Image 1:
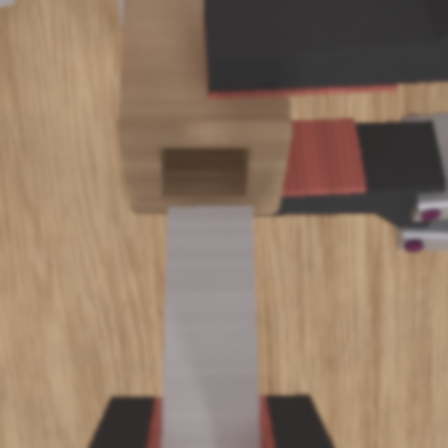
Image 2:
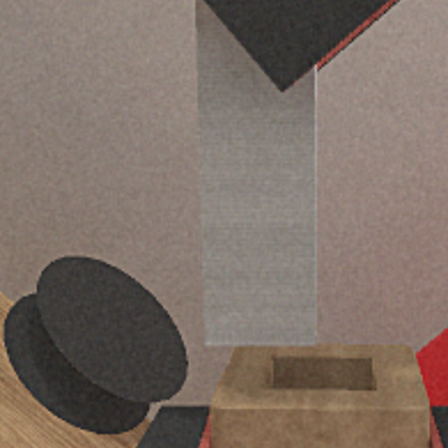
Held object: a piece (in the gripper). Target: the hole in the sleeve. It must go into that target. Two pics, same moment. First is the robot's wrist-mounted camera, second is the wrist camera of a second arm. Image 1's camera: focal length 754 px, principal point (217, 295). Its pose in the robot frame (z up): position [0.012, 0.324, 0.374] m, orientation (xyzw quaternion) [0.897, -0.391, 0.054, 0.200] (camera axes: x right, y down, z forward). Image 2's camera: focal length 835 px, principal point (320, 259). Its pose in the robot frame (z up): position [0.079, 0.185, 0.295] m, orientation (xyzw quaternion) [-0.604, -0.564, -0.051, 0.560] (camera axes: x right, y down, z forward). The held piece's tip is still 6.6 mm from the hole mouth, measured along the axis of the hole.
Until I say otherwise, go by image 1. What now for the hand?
Shift the piece 1.0 mm left and 8.6 mm towards the camera. Then slide it straight in.
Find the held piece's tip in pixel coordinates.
(210, 228)
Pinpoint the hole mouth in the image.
(204, 174)
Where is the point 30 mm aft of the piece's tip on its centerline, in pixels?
(210, 375)
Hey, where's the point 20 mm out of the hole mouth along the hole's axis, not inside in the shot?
(205, 269)
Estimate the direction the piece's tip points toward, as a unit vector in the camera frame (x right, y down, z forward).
[-0.01, -0.91, 0.42]
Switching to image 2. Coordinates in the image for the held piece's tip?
(264, 330)
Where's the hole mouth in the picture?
(321, 371)
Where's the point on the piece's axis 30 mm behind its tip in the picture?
(261, 127)
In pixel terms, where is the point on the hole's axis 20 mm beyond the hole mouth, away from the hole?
(322, 241)
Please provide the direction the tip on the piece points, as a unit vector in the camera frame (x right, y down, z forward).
[0.00, 0.98, 0.18]
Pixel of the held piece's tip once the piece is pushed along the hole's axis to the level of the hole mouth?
(264, 373)
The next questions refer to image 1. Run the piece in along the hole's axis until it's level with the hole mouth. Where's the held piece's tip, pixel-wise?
(210, 199)
